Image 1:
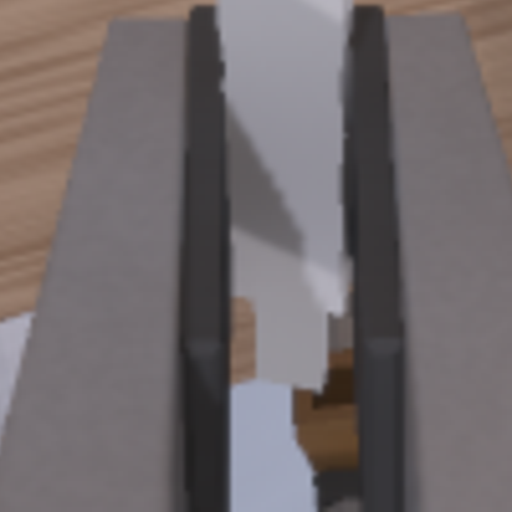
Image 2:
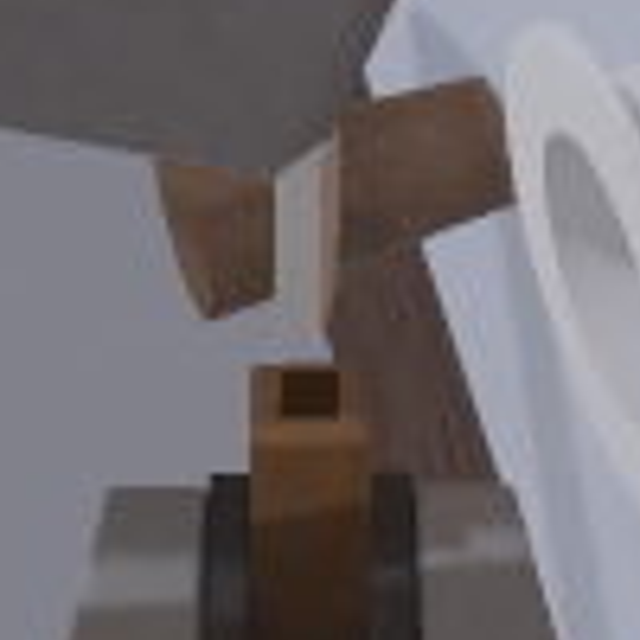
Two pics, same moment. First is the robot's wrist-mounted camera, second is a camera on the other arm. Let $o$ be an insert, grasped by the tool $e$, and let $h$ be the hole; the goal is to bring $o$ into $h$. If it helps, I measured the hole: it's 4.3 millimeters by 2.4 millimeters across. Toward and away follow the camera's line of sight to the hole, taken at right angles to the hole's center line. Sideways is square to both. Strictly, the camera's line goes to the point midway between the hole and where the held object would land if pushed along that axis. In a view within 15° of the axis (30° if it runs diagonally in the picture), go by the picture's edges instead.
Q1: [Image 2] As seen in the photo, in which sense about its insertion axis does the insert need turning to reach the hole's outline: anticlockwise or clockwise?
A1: anticlockwise

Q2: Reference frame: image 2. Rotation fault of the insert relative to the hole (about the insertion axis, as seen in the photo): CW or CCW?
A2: CW

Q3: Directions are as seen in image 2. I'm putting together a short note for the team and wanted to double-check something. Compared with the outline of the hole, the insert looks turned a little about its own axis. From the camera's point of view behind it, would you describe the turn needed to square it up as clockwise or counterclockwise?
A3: Counterclockwise

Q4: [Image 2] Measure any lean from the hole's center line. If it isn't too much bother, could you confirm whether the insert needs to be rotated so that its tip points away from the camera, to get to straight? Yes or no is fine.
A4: No

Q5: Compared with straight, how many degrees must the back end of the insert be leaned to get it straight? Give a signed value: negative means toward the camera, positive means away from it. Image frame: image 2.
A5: +13°

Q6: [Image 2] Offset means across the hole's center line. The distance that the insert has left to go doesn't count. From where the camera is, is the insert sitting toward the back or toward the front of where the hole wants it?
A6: back

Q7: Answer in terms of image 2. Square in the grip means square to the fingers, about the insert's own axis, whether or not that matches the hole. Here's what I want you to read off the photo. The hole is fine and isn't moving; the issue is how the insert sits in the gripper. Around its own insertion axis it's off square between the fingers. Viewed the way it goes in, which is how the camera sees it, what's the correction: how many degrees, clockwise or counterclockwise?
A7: 11 degrees counterclockwise
